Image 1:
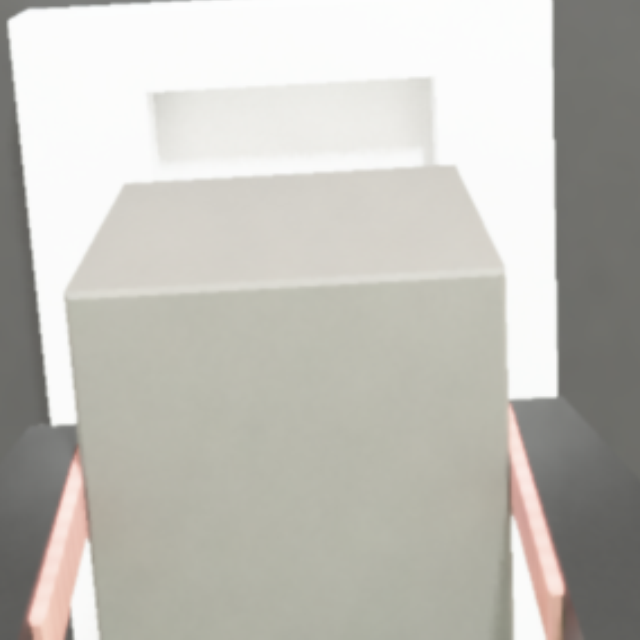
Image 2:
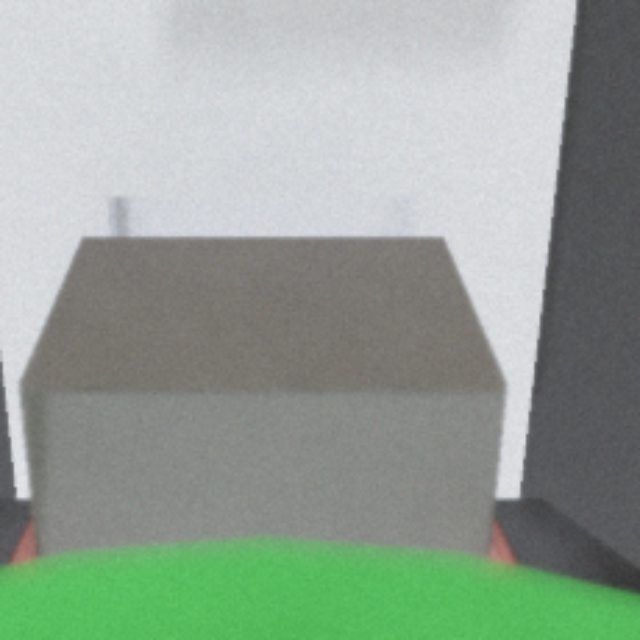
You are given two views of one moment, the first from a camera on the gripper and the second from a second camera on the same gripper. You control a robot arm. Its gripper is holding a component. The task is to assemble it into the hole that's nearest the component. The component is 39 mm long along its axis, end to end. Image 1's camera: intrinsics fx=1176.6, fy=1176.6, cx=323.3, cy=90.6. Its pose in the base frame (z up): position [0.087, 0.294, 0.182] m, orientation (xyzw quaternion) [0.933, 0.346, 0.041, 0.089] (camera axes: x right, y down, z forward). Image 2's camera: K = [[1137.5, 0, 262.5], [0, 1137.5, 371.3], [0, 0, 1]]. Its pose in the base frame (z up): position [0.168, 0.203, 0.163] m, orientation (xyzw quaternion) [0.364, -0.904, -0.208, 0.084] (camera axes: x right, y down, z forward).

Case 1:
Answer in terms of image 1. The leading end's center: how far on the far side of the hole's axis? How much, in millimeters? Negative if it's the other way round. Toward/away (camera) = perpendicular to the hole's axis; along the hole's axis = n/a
5
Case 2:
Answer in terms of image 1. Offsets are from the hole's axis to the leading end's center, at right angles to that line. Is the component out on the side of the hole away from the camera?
Yes
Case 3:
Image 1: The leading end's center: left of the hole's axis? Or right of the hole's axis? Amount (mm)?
0 mm
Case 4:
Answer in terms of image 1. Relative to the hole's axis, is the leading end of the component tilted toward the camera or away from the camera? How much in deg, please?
0°
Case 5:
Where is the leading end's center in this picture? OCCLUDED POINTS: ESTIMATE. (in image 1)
(299, 327)
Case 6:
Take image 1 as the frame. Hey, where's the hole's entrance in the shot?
(299, 222)
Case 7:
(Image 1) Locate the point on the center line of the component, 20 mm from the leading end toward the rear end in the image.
(298, 398)
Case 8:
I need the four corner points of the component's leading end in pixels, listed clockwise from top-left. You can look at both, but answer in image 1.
(129, 185), (450, 167), (460, 462), (155, 479)
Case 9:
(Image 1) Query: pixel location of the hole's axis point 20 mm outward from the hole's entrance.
(298, 268)
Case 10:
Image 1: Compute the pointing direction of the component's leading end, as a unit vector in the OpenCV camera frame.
[-0.02, -0.20, 0.98]
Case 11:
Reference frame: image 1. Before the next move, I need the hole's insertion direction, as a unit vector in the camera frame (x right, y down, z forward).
[-0.02, -0.20, 0.98]
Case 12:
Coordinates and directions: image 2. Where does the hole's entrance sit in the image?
(262, 338)
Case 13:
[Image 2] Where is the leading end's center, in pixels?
(262, 396)
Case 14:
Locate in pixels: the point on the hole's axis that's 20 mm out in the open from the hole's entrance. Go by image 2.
(262, 401)
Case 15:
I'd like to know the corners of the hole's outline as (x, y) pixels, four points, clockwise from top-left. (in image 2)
(107, 196), (417, 196), (400, 464), (123, 464)
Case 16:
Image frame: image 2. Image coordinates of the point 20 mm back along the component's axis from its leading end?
(262, 482)
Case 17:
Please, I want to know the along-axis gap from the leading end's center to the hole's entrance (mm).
28
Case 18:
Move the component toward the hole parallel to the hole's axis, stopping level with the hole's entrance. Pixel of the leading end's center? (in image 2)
(262, 306)
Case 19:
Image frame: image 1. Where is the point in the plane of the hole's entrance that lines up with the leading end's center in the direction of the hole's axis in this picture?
(300, 254)
